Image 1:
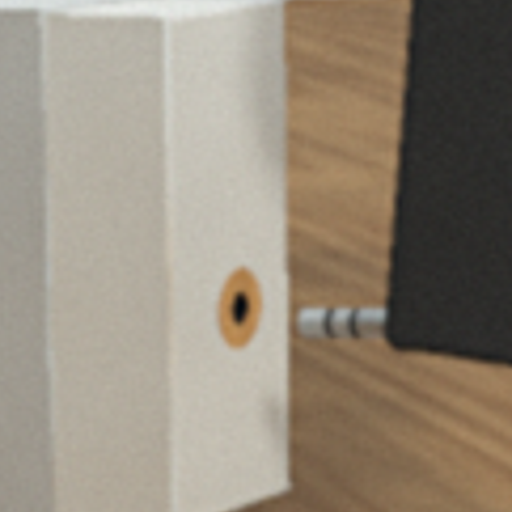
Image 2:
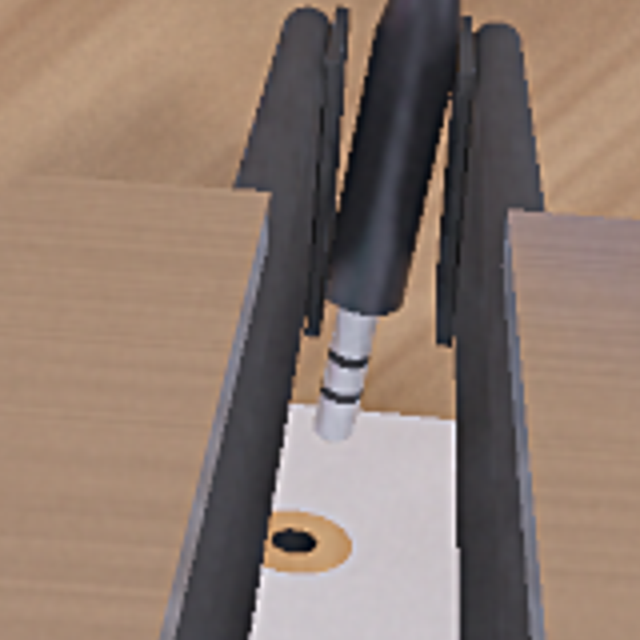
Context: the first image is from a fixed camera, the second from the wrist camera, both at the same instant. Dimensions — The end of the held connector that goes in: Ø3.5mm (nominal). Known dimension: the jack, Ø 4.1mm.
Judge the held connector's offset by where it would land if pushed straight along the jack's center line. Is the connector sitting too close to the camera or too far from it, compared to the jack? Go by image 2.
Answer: Too far
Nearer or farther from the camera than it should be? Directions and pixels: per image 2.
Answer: farther
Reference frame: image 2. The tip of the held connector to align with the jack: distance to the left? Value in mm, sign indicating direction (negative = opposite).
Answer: 2.0
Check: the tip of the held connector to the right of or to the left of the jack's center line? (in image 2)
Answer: right
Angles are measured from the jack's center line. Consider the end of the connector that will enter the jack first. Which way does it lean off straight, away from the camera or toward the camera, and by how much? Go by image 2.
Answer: Away from the camera, 5.1°
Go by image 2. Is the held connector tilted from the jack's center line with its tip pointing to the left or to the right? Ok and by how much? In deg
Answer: left, 3.9°
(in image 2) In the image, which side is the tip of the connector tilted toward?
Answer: Left
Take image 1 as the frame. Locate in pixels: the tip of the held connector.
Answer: [303, 323]
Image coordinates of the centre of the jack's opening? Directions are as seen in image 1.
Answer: [239, 308]
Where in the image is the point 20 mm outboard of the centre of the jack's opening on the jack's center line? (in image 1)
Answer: [383, 320]
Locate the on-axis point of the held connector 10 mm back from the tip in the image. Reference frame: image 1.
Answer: [372, 322]
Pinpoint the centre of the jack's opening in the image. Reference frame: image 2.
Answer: [294, 541]
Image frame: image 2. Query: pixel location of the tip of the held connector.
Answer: [332, 434]
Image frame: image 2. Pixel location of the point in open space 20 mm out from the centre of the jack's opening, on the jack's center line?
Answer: [322, 331]
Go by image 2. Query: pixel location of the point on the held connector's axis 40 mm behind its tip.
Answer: [423, 12]
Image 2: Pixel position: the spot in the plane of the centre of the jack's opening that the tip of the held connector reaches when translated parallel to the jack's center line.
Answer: [317, 539]
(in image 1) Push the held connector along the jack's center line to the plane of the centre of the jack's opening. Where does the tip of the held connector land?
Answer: [231, 316]
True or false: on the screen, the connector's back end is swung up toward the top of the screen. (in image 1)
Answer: True
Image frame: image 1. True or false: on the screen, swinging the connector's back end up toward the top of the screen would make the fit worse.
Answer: True
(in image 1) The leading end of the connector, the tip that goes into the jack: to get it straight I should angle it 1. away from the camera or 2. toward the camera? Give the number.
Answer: 2
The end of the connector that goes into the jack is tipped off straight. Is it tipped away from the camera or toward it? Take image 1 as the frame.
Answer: away
